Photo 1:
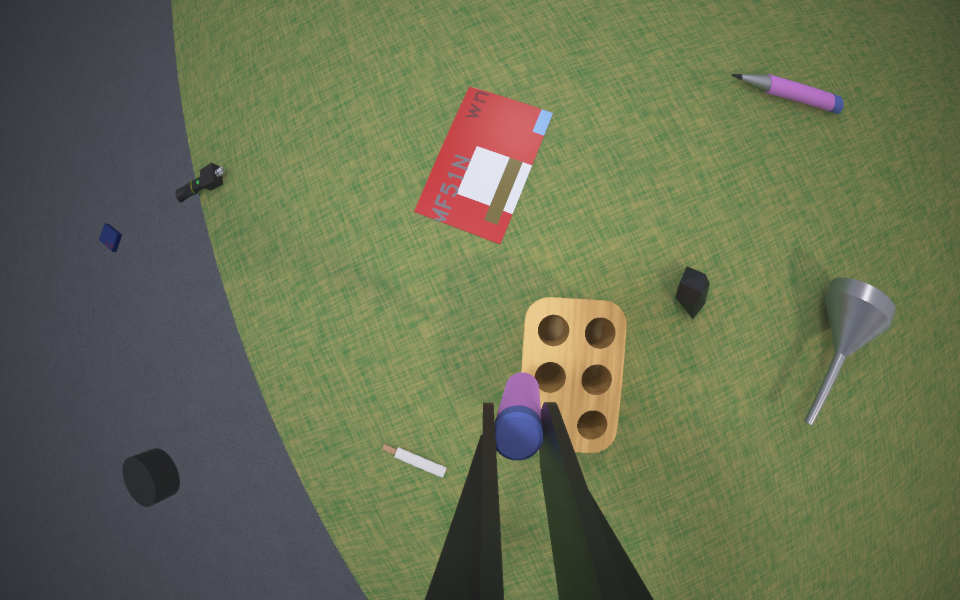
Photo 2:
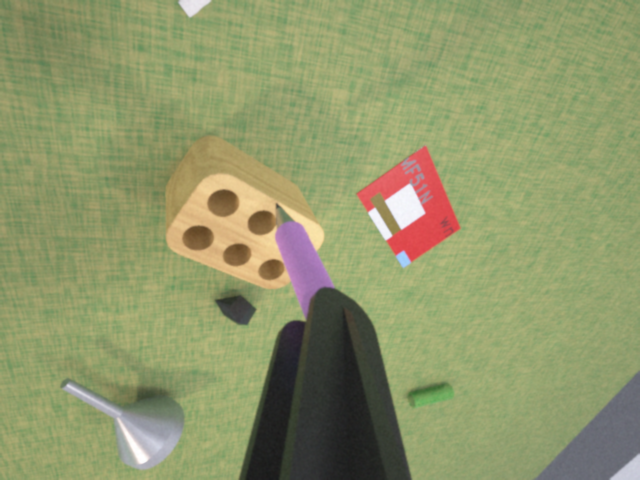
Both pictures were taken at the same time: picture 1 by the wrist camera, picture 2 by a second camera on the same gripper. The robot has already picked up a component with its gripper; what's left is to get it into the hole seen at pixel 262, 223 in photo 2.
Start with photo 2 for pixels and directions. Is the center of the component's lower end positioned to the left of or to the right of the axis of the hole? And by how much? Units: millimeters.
right, 9.8 mm
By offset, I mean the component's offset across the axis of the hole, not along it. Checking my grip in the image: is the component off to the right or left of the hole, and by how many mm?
Right, 9.8 mm
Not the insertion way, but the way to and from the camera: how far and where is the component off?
7.5 mm too close to the camera
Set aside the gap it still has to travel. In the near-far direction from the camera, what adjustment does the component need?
Move it farther from the camera.
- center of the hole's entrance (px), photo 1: (550, 377)
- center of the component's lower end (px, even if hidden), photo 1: (523, 377)
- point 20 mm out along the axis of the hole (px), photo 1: (552, 385)
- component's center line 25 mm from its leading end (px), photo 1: (522, 387)
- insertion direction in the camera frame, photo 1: [0.11, 0.02, 0.99]
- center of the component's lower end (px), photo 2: (276, 204)
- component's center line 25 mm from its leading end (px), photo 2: (289, 232)
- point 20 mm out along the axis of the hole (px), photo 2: (270, 246)
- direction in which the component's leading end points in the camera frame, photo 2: [-0.31, -0.55, 0.78]
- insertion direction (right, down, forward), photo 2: [-0.32, -0.56, 0.77]
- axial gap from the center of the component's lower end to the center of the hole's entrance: 0.8 mm
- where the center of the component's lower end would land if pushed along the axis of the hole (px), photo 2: (276, 203)
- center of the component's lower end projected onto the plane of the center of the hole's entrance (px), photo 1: (523, 376)
